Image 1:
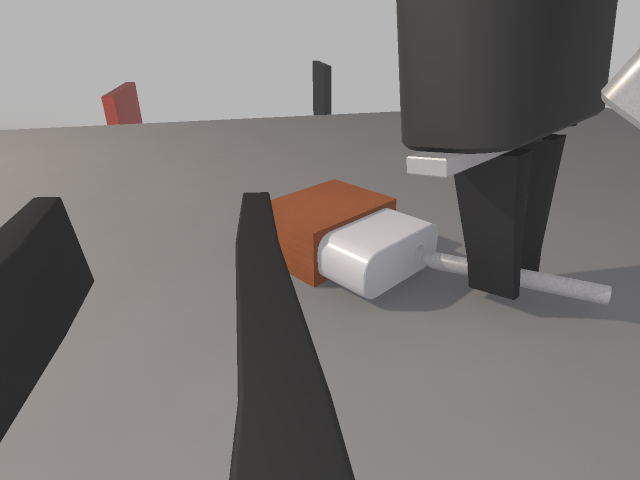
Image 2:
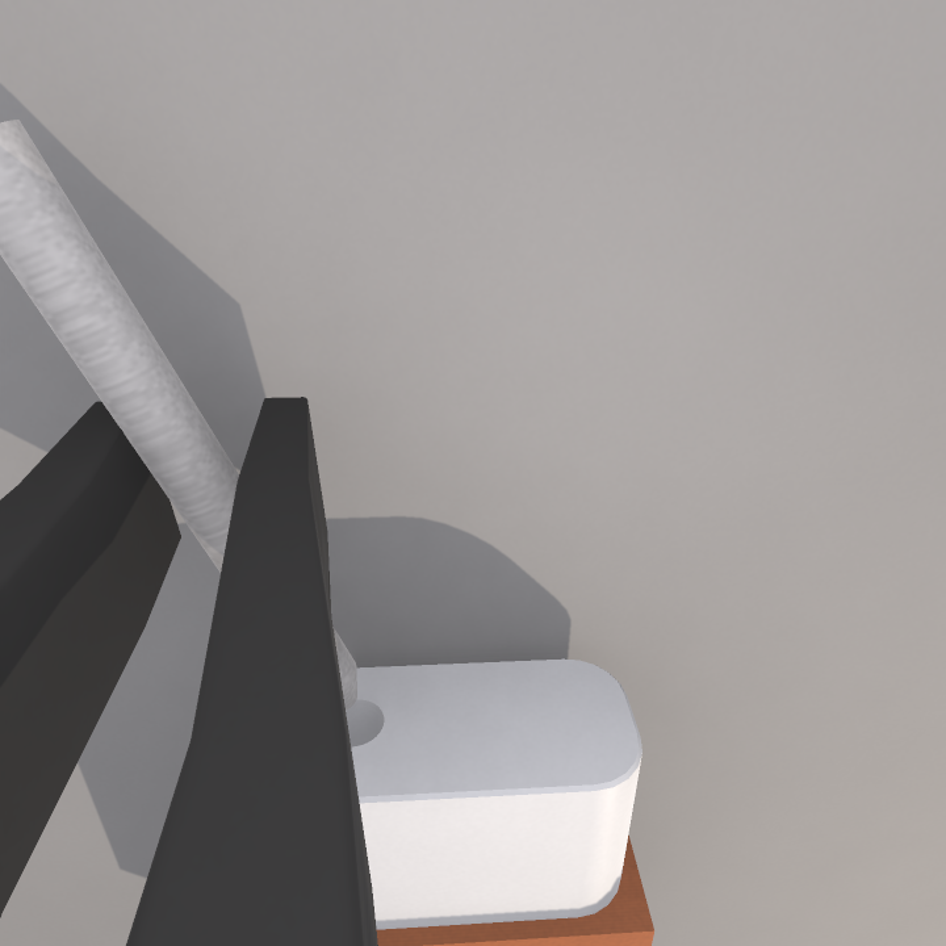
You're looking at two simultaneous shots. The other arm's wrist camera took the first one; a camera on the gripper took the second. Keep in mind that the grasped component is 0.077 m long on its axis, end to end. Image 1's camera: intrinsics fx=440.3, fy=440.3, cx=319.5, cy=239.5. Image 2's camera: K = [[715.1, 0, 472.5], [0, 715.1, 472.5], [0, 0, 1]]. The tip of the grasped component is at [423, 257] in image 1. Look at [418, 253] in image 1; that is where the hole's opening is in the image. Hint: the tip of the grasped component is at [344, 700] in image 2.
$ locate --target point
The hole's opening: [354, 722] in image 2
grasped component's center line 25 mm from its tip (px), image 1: [476, 268]
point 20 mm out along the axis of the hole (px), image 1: [455, 268]
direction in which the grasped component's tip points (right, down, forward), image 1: [-0.90, -0.18, 0.40]
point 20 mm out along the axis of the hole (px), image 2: [341, 611]
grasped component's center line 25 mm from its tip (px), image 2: [259, 569]
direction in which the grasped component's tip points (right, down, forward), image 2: [0.34, 0.81, 0.48]
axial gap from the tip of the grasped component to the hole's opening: 2 mm
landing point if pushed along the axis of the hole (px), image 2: [346, 709]
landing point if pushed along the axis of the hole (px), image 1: [419, 256]
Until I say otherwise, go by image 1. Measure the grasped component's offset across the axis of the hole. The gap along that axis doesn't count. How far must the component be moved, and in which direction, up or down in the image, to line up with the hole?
1 mm up
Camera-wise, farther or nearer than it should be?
Farther
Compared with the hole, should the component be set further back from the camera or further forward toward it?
Further forward
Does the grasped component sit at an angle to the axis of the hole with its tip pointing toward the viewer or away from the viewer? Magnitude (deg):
17° toward
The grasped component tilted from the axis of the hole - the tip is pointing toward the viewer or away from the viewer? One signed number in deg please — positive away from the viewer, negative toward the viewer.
-17
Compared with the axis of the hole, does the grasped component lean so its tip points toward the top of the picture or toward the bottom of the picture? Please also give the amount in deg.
11° down
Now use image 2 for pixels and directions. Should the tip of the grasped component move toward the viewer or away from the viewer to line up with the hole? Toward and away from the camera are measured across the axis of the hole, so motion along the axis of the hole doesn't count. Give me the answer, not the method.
toward
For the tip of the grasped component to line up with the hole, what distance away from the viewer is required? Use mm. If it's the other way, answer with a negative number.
-3
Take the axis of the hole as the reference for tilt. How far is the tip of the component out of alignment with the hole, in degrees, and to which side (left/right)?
20 degrees, right
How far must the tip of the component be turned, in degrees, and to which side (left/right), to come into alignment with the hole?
20 degrees, left
